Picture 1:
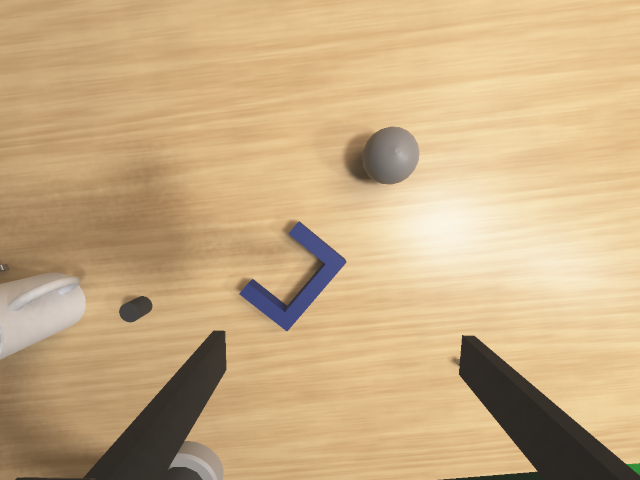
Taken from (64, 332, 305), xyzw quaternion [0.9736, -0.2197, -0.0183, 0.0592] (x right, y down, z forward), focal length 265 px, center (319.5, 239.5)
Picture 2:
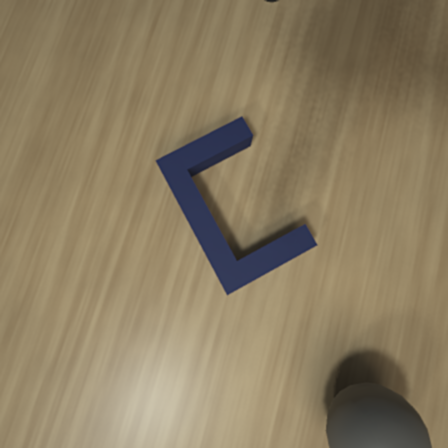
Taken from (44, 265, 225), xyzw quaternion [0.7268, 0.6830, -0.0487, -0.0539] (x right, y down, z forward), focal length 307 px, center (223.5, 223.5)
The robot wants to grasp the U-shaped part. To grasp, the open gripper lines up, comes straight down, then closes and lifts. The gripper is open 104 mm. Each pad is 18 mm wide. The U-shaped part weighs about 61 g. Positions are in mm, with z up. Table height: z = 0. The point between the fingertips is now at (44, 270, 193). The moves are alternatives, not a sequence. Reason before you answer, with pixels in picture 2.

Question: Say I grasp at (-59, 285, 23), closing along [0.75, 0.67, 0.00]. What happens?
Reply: Open fingertips: (191, 70) and (297, 169)
Their height above the table: 23 mm
Way in: clear.
Between the pads: nothing. They close 3 mm short of it.
Answer: The fingers miss it, and close on air.

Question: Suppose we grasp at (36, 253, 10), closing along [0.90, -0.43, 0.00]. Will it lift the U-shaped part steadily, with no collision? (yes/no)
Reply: Open fingertips: (175, 330) and (232, 190)
Their height above the table: 10 mm
Way in: clear.
The fingers overlap it by 10 mm from their tips.
Width at the pads: 34 mm
Once gripped, the pads press on it head-on.
Weight: about 61 g
Center of mass: (223, 210), 23 mm horizontally from the middle of where it's gripped
The pads can hold that.
Answer: yes

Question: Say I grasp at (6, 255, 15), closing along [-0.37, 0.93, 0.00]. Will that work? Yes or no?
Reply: Open fingertips: (136, 246) and (272, 182)
Their height above the table: 15 mm
Way in: clear.
The fingers overlap it by 4 mm from their tips.
Width at the pads: 16 mm
Once gripped, the pads press on it head-on.
Weight: about 61 g
Center of mass: (223, 210), 18 mm horizontally from the middle of where it's gripped
The pads can hold that.
Answer: Yes

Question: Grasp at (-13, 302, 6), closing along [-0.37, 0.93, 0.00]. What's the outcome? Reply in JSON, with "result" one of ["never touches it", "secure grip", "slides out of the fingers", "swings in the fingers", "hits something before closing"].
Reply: Open fingertips: (205, 216) and (331, 157)
Their height above the table: 6 mm
Way in: a finger hits the U-shaped part at (193, 205).
Answer: {"result": "hits something before closing"}

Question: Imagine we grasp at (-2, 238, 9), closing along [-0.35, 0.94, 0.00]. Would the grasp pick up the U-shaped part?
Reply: Open fingertips: (113, 235) and (247, 177)
Their height above the table: 9 mm
Way in: clear.
The fingers overlap it by 11 mm from their tips.
Width at the pads: 18 mm
Once gripped, the pads press on it head-on.
Weight: about 61 g
Center of mass: (223, 210), 24 mm horizontally from the middle of where it's gripped
The pads can hold that.
Answer: Yes.

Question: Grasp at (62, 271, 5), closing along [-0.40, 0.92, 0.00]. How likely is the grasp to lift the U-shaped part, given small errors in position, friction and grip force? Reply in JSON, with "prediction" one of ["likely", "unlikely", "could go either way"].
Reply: Open fingertips: (166, 329) and (299, 259)
Their height above the table: 5 mm
Way in: a finger hits the U-shaped part at (303, 253).
Answer: {"prediction": "unlikely"}
